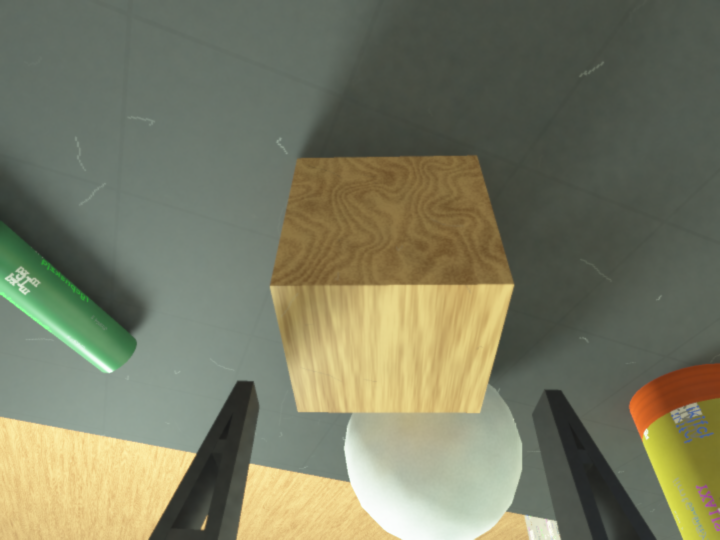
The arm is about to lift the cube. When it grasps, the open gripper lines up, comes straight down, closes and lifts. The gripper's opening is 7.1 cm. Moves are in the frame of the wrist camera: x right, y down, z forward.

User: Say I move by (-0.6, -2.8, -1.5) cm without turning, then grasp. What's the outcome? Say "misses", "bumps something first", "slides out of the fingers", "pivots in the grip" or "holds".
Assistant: holds

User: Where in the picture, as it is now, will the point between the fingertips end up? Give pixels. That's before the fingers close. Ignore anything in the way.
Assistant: (376, 289)

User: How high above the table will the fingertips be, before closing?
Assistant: 4.2 cm

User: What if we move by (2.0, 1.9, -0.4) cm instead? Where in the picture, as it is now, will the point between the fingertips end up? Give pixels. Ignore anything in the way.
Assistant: (479, 479)

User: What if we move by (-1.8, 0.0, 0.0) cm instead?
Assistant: (325, 398)

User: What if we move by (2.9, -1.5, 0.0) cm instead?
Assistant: (511, 339)

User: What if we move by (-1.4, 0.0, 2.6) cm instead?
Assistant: (345, 376)
